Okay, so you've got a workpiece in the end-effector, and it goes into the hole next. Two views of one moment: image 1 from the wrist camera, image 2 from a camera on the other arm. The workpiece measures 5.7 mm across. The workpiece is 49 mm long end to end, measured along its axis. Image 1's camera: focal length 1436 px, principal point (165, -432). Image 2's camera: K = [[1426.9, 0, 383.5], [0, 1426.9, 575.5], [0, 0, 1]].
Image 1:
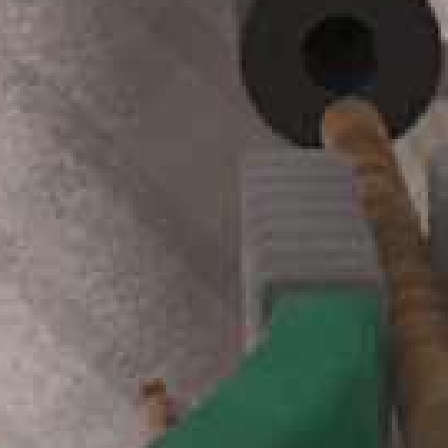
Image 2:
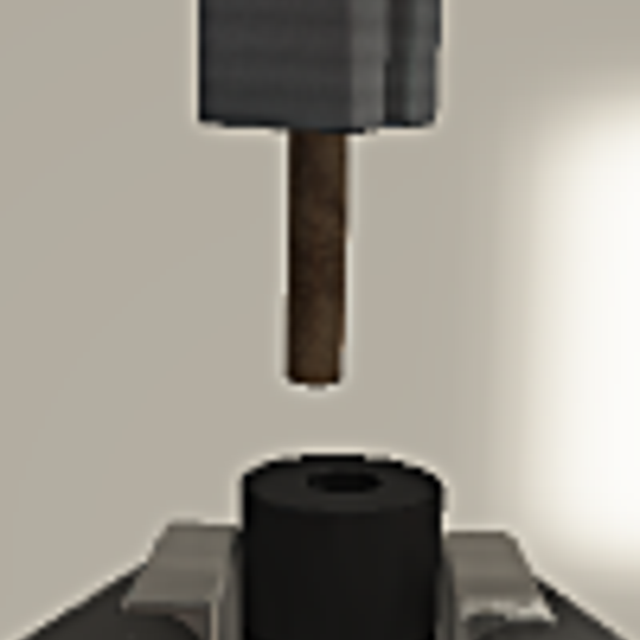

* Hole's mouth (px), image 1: (341, 55)
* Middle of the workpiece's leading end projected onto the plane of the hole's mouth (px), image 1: (339, 89)
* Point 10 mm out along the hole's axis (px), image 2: (345, 382)

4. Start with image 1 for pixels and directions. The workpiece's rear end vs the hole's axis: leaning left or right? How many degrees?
0 deg
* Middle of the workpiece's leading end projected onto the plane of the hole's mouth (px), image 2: (312, 475)
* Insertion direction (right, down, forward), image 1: [0.01, 0.01, 1.00]
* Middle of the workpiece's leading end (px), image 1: (351, 127)
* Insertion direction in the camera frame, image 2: [-0.04, 0.94, 0.35]

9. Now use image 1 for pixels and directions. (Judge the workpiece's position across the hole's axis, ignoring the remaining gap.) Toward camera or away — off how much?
3.2 mm away from the camera.

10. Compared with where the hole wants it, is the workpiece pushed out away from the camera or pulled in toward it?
Pushed out

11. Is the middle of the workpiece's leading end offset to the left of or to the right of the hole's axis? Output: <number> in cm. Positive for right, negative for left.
-0.13

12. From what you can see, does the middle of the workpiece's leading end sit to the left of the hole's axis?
Yes
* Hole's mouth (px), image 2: (342, 481)
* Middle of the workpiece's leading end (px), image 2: (314, 380)
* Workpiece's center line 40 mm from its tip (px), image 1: (426, 361)
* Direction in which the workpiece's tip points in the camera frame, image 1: [0.01, 0.01, 1.00]
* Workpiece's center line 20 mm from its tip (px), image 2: (318, 170)
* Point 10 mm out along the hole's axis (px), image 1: (353, 90)
